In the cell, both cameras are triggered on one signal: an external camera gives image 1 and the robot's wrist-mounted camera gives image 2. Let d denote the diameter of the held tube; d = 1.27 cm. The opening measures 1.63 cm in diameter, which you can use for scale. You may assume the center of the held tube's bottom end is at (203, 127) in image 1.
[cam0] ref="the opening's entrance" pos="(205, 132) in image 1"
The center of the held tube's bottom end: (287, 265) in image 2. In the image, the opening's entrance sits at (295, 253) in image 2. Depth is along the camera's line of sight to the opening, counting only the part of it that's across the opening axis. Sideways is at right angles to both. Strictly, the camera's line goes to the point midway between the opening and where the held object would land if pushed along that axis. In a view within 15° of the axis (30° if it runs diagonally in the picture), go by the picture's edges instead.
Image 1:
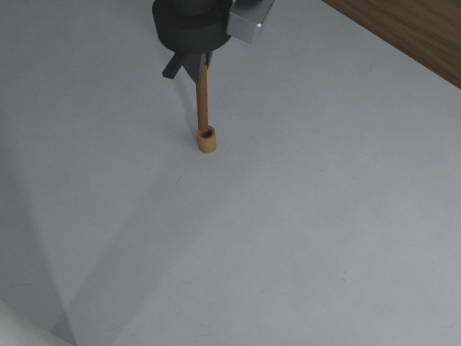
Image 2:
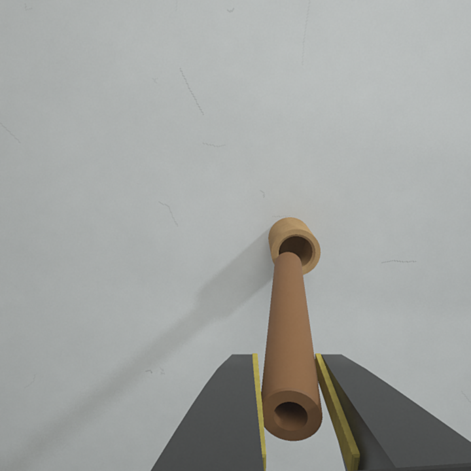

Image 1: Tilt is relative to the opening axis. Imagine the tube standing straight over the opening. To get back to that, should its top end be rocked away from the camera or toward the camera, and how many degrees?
Toward the camera, 5 degrees.
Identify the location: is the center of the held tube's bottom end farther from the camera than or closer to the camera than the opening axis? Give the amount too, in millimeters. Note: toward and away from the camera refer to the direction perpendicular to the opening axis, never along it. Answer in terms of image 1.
5.9 mm farther
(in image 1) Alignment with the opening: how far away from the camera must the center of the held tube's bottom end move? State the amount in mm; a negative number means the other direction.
-5.9
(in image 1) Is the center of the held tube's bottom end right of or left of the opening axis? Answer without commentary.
left
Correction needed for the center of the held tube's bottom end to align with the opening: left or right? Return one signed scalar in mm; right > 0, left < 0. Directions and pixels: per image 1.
+2.5
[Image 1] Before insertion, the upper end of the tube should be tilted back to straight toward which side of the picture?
Left
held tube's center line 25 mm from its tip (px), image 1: (202, 112)
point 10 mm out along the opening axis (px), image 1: (205, 127)
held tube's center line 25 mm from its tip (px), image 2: (288, 284)
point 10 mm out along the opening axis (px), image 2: (298, 259)
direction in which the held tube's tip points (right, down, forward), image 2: [0.13, -0.23, 0.96]
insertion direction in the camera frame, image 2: [0.03, -0.25, 0.97]
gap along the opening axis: 3.0 mm
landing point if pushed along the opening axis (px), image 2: (287, 262)
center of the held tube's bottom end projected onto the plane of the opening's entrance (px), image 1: (203, 129)
